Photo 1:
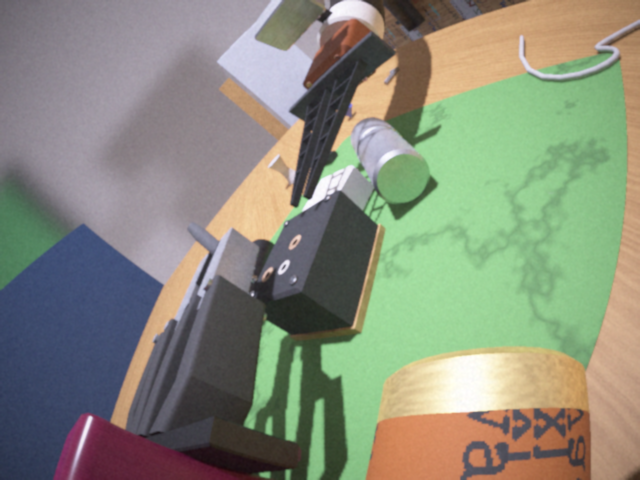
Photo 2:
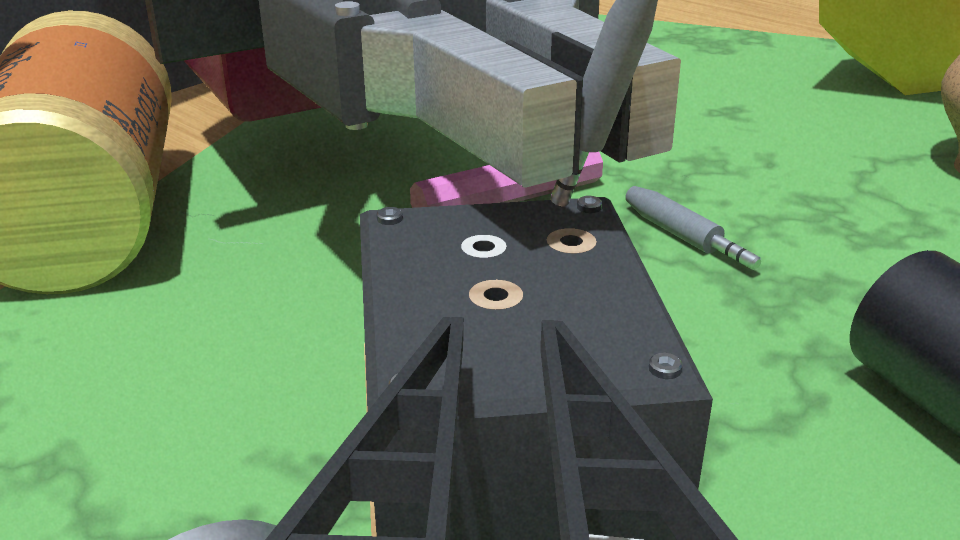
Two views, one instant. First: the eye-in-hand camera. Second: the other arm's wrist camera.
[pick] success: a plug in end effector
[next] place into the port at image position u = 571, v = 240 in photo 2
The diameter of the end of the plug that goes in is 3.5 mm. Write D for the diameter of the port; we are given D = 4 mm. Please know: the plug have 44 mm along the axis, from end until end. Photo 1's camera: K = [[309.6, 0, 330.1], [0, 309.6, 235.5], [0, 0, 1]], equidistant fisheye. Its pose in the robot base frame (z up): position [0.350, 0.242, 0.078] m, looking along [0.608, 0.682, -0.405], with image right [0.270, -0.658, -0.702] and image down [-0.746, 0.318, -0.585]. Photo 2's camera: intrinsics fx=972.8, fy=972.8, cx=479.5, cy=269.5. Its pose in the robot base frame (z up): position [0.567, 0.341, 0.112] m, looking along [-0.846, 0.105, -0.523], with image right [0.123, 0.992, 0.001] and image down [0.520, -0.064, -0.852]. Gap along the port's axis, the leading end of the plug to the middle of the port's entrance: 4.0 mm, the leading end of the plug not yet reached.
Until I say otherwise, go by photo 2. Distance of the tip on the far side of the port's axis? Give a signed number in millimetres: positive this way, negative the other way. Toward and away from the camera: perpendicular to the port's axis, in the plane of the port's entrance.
7
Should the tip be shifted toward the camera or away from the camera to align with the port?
toward
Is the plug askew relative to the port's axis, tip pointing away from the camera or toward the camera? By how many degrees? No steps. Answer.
away, 8°
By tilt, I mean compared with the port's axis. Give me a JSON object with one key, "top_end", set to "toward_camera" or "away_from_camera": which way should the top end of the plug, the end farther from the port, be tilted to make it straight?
{"top_end": "away_from_camera"}
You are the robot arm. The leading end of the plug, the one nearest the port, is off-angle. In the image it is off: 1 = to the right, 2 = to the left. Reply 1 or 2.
2
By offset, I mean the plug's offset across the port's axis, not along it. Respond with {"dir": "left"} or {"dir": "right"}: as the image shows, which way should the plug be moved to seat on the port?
{"dir": "right"}
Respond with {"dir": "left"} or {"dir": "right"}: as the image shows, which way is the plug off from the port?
{"dir": "left"}
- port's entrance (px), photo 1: [267, 274]
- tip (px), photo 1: [256, 281]
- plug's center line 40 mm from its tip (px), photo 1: [195, 230]
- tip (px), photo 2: [558, 202]
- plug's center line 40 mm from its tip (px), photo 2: [637, 2]
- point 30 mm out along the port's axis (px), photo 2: [580, 78]
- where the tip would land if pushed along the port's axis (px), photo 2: [557, 221]
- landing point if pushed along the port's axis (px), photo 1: [263, 285]
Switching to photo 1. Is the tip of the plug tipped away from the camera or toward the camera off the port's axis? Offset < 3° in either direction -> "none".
toward
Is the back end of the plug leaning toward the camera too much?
No
